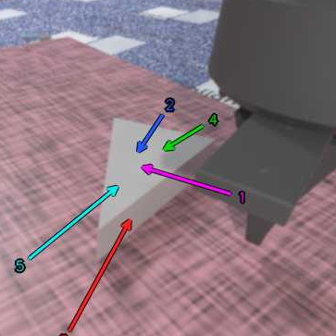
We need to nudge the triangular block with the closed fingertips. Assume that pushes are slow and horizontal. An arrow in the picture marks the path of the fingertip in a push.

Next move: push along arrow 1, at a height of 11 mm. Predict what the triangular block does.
It slides along with almost no turn.

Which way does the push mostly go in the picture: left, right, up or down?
left

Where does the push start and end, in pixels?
From (229, 193) to (143, 167)
